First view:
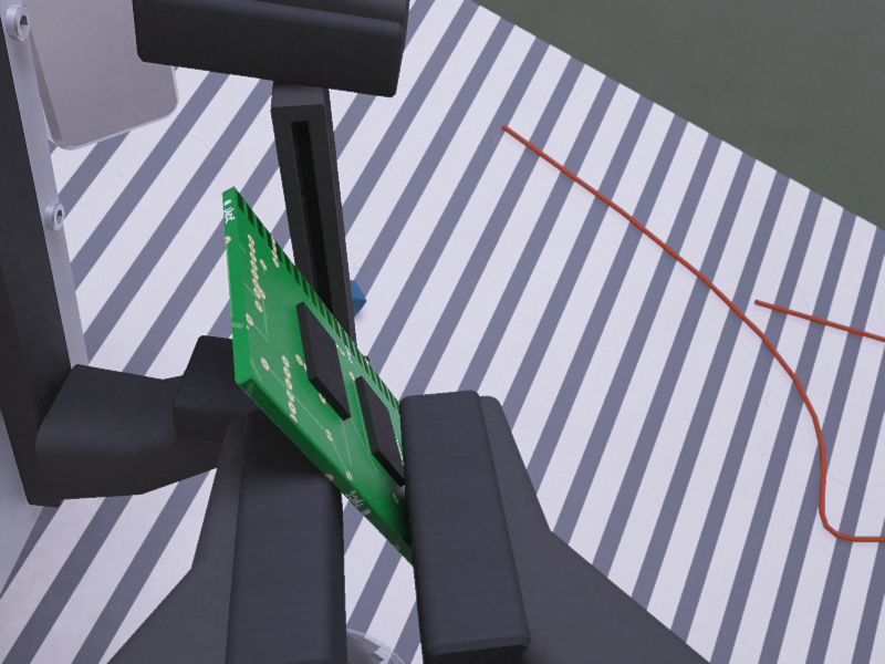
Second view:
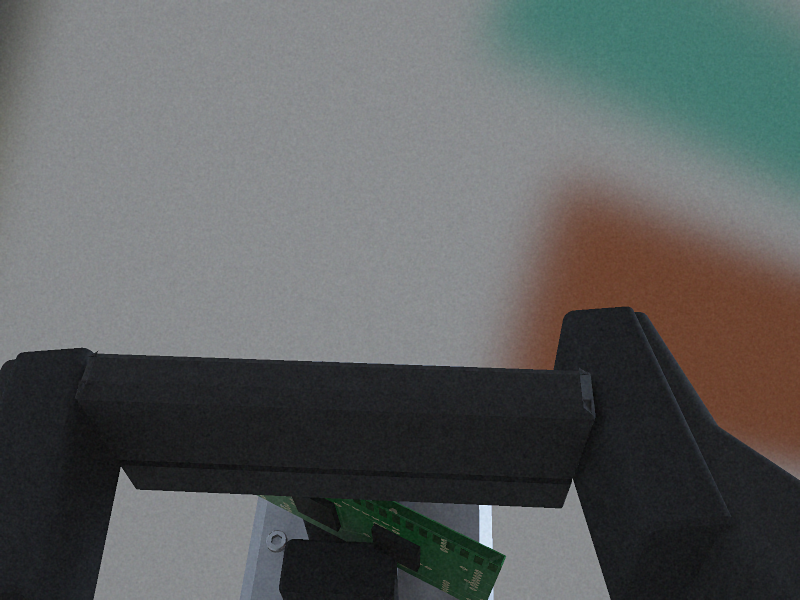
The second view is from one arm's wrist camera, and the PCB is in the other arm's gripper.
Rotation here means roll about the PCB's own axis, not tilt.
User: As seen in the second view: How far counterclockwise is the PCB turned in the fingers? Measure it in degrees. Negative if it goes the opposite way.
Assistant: -23

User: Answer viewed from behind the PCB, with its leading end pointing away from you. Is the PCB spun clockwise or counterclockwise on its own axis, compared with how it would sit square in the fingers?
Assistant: counterclockwise

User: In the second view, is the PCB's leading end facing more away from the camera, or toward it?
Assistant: toward

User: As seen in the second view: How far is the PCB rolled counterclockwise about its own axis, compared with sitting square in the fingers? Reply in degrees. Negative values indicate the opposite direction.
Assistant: -23

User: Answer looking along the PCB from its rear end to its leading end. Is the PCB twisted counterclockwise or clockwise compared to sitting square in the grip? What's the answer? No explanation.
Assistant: counterclockwise
